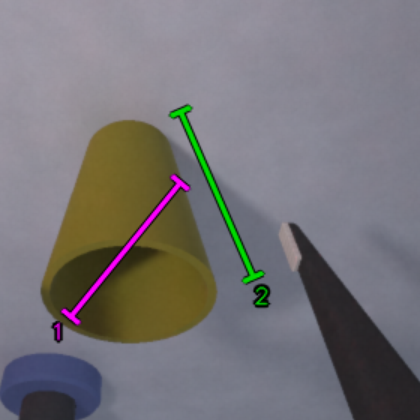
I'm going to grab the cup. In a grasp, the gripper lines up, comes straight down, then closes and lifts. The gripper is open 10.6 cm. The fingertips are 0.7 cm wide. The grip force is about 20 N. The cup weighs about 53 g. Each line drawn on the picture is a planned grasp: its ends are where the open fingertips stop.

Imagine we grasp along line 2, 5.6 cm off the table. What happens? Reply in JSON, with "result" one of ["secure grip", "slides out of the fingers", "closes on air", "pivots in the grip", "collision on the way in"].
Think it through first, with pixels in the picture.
Open fingertips: (180, 111) and (253, 277)
Way in: clear.
Between the pads: nothing. They close 0.6 cm to the side of it.
Answer: {"result": "closes on air"}
